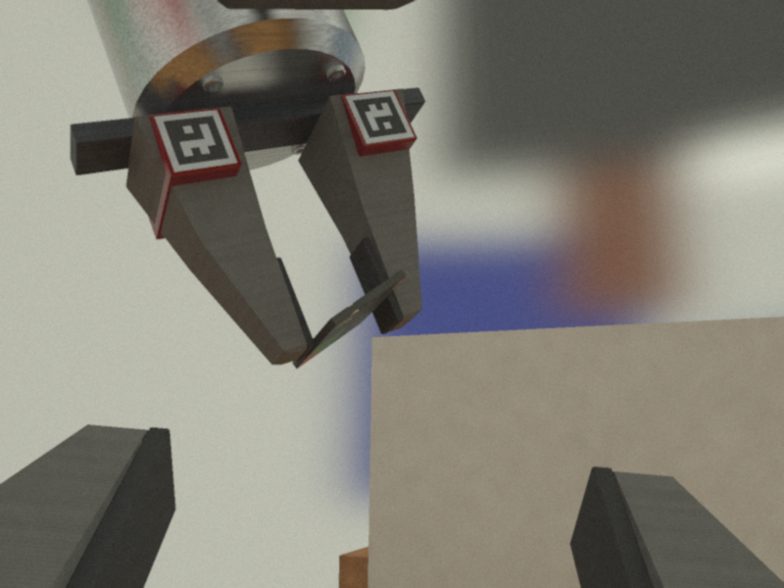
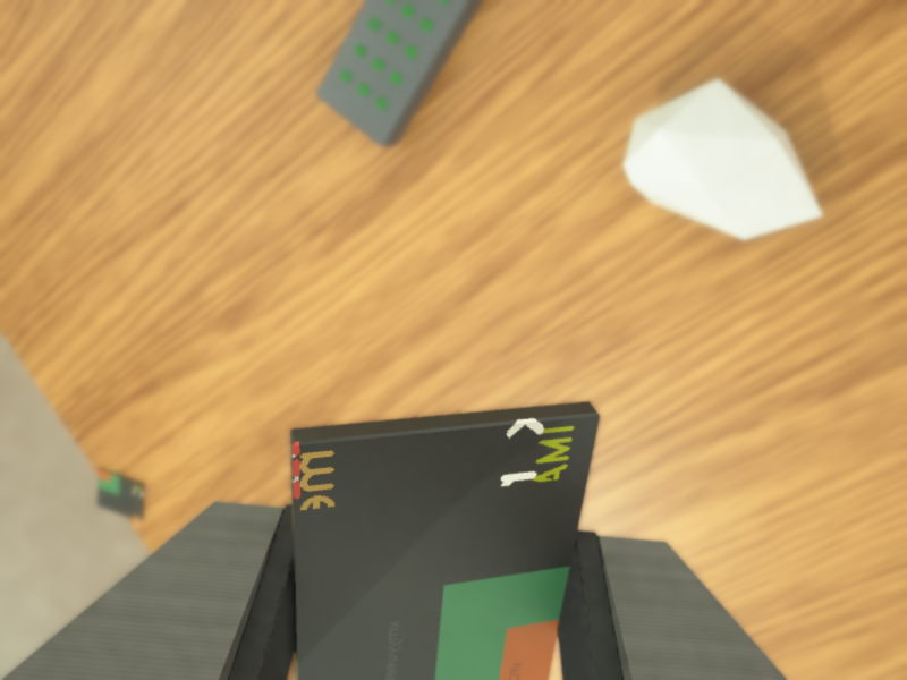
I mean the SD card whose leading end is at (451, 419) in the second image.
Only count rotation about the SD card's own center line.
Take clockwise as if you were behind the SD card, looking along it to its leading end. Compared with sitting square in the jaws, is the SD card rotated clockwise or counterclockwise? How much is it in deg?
Clockwise, 17°
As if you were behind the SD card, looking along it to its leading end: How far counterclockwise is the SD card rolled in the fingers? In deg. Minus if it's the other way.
-17
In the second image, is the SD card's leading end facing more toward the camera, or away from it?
Toward
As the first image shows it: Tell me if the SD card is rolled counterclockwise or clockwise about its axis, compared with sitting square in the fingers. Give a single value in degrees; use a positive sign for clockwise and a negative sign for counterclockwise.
-17
